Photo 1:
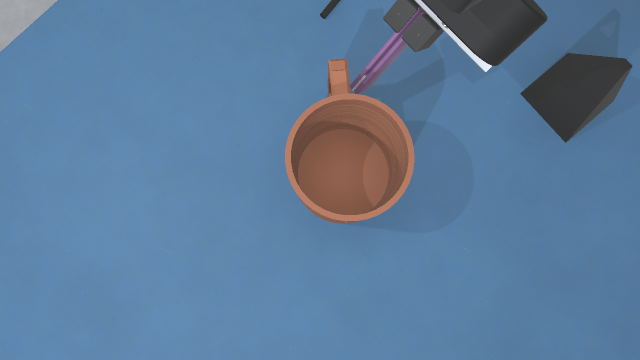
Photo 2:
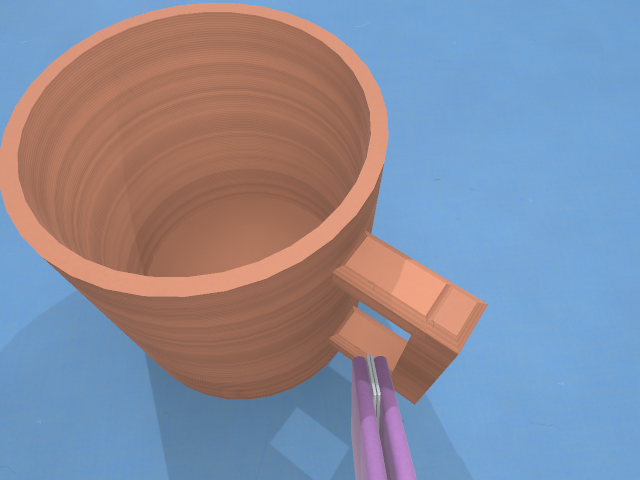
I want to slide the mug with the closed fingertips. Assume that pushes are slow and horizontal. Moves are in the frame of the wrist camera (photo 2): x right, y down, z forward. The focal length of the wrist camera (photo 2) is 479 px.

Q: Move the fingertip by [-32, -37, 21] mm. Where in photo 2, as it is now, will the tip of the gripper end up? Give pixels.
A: [244, 238]

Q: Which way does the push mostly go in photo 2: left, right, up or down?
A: up

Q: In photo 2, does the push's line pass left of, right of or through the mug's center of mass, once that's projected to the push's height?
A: Through it

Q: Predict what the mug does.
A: It slides along with almost no turn.
